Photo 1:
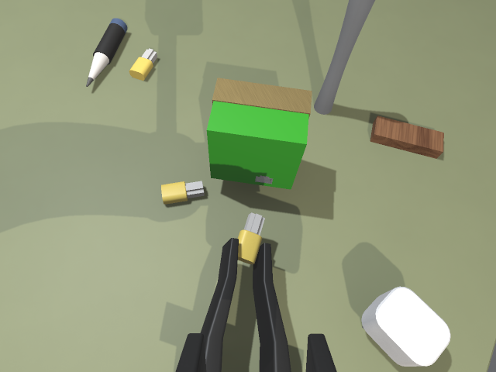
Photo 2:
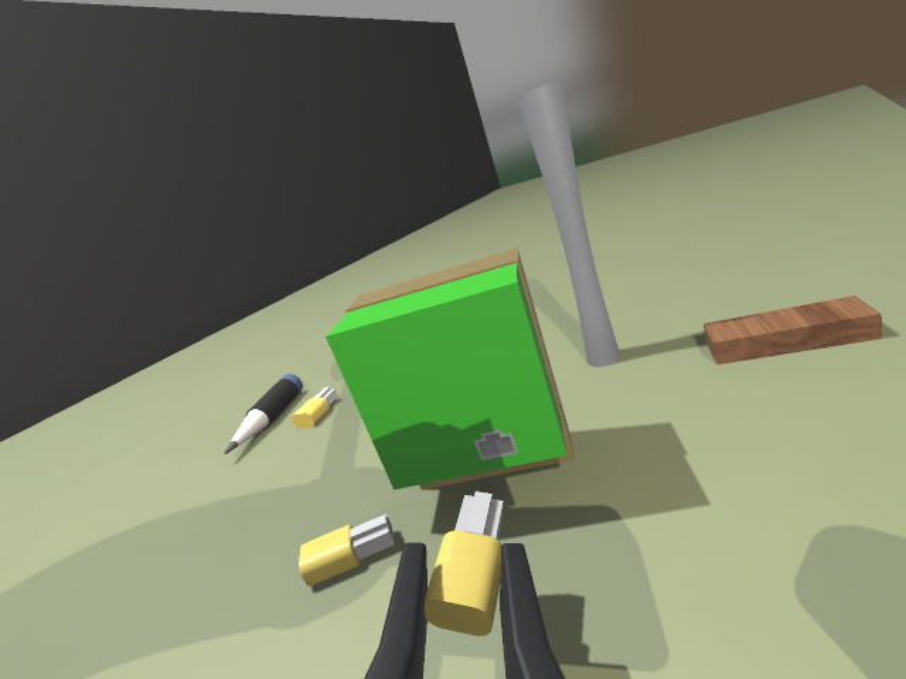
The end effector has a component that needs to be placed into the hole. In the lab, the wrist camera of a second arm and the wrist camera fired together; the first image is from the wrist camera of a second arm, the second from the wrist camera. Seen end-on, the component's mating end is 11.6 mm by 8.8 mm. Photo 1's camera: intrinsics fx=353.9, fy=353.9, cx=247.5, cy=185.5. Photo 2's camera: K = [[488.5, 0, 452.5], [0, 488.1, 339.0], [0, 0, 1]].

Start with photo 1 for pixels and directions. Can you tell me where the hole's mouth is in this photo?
(263, 180)
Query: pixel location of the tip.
(256, 216)
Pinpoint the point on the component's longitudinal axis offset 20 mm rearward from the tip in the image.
(249, 240)
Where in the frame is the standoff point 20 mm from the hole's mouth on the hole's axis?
(261, 201)
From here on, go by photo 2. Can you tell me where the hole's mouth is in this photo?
(496, 446)
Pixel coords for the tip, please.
(483, 505)
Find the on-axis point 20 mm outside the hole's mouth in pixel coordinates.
(494, 482)
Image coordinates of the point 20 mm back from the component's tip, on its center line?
(470, 562)
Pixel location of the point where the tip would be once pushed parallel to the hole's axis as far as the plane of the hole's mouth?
(488, 441)
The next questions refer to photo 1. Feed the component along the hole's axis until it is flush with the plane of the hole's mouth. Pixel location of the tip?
(261, 178)
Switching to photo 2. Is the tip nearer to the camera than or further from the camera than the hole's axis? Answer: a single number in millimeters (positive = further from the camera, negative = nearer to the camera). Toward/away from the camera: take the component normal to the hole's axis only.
-2.2
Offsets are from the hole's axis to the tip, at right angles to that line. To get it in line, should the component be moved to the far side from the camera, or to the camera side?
To the far side from the camera, 2.2 mm.
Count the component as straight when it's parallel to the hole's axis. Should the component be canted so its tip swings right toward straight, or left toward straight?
Left
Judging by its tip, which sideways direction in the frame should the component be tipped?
Left
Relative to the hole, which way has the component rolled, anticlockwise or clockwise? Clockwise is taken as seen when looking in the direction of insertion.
clockwise
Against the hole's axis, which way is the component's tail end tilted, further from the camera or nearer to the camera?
further
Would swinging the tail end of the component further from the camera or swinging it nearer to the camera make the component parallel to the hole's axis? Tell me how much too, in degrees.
7 degrees nearer
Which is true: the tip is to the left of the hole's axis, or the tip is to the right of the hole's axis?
left
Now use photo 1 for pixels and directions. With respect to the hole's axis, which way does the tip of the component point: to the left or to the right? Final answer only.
right
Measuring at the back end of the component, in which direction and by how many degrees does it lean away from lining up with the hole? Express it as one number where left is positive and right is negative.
+9°
